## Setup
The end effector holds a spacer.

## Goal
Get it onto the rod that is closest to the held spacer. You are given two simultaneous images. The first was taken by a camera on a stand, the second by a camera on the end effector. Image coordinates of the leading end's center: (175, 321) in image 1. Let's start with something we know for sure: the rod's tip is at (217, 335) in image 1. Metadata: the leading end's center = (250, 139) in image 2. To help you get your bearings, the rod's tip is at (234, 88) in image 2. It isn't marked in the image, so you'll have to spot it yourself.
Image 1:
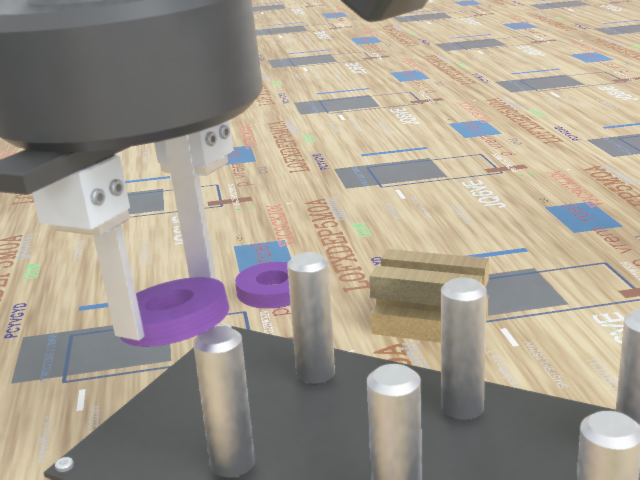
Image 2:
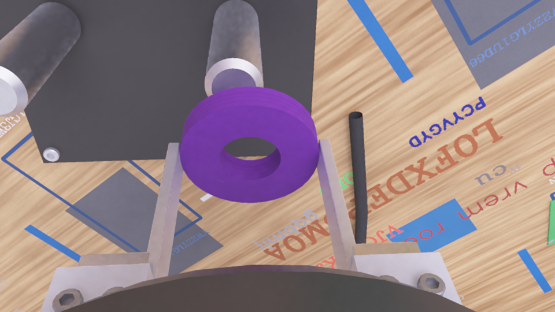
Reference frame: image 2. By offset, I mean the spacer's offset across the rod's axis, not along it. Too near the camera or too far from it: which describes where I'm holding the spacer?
Too far from it.
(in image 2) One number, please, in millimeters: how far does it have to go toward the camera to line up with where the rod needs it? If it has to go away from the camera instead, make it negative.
+13.7 mm
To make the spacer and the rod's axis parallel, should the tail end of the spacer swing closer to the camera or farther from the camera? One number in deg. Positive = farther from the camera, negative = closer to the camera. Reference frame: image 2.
-9
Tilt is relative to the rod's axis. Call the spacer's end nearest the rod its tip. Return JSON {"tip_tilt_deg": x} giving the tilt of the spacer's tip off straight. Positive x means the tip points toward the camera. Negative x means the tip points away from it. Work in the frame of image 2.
{"tip_tilt_deg": 9}
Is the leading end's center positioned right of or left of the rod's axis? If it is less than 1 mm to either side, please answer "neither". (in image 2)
Right
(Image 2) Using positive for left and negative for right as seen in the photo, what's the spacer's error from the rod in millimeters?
-4.5 mm
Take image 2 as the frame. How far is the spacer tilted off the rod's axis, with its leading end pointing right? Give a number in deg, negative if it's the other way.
0
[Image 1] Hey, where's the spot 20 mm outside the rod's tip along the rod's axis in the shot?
(210, 282)
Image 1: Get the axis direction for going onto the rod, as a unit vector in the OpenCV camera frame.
[0.06, 0.91, 0.40]
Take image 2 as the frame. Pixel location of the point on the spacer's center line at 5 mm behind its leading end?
(250, 151)
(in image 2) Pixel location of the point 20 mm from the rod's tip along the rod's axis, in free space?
(232, 127)
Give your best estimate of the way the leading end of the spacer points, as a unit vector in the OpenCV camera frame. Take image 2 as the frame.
[-0.05, -0.71, 0.70]
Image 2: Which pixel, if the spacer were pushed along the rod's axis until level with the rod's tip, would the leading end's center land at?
(249, 130)
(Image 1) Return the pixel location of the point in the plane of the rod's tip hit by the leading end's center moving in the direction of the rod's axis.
(176, 332)
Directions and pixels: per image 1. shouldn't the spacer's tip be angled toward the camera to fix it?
no
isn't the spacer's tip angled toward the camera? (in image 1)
yes
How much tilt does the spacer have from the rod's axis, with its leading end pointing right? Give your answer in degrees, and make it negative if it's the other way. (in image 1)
7
